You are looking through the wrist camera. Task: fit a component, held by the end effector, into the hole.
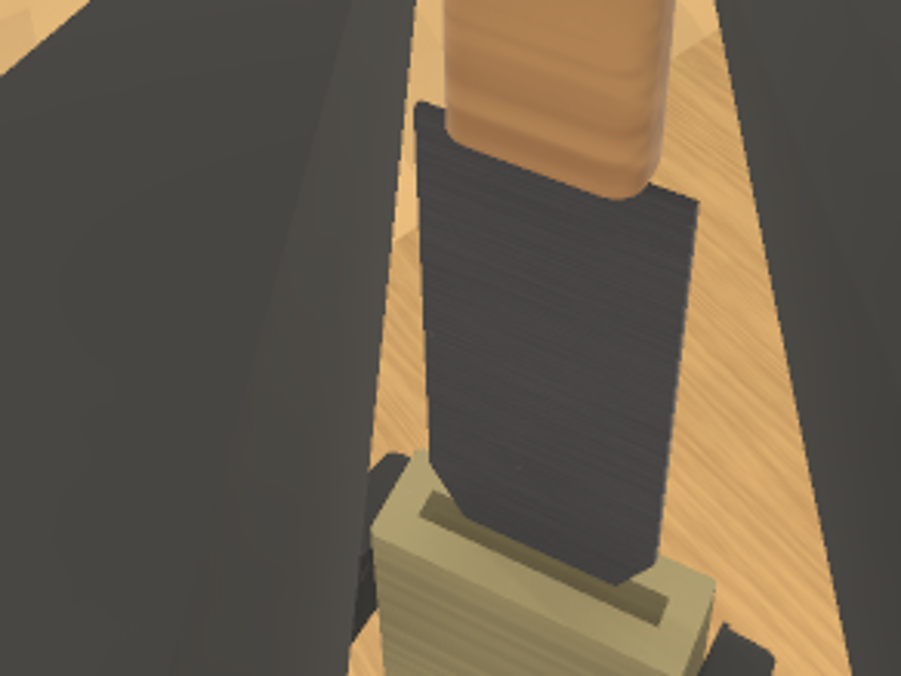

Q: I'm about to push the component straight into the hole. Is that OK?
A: Yes. It's lined up and straight, so guide it straight in.
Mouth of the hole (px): (541, 556)
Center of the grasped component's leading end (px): (540, 549)
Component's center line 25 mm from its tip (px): (544, 415)
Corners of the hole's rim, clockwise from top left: (432, 489), (670, 597), (658, 627), (417, 516)
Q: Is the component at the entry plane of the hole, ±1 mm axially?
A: Yes
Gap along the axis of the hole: 0 mm
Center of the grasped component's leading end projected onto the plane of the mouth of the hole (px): (540, 550)
